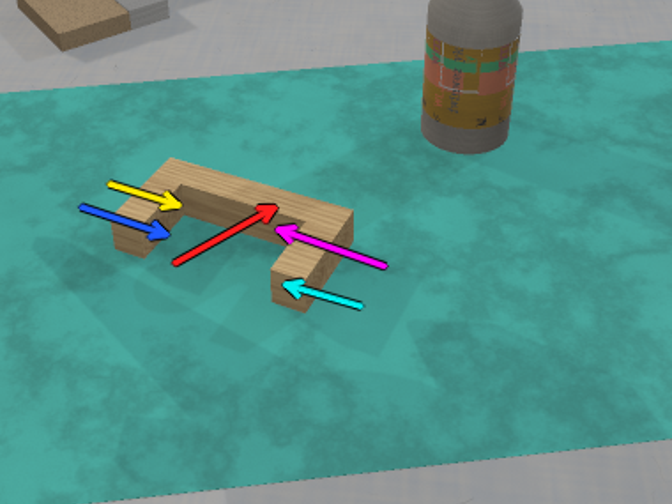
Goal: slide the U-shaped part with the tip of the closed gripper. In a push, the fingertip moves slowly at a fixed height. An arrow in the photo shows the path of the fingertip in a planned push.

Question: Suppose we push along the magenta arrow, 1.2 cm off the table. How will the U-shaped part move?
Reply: It slides along with almost no turn.
